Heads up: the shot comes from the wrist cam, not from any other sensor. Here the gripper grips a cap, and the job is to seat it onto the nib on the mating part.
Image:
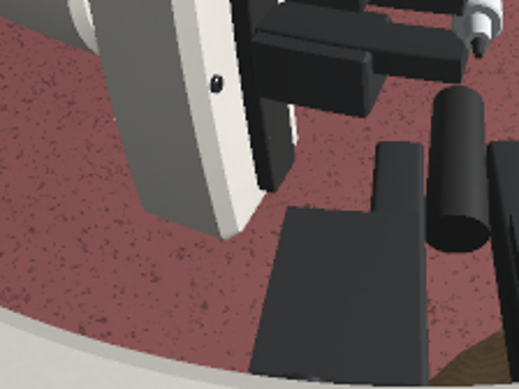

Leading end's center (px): [458, 104]
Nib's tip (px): [478, 55]
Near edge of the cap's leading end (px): [457, 84]
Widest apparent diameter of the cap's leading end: 51 px
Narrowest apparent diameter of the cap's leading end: 38 px
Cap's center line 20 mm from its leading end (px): [457, 168]
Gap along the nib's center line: 16 mm
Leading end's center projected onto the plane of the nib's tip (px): [458, 62]
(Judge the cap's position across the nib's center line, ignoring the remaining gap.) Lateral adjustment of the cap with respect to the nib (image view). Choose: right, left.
Right
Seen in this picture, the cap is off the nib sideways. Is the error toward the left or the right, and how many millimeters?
Toward the left, 4 mm
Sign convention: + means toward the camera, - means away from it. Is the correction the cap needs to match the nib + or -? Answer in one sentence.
The correction is +.
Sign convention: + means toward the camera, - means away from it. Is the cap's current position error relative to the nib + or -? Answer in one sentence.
The error is -.
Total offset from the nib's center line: 5 mm
